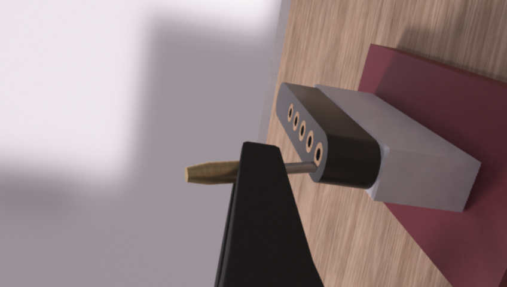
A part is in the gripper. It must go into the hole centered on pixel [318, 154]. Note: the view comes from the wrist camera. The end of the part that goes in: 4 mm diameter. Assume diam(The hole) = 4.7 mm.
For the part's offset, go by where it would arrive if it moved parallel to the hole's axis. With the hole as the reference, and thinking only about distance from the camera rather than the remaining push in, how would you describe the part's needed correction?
Further from the camera
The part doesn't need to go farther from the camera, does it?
Yes, it does.
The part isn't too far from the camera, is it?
No, it isn't.
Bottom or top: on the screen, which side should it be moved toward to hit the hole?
top
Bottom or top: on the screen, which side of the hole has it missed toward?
bottom
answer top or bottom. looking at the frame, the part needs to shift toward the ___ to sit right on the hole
top
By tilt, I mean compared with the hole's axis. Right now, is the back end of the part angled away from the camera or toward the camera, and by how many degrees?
Toward the camera, 12 degrees
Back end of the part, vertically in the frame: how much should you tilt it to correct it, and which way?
10°, up
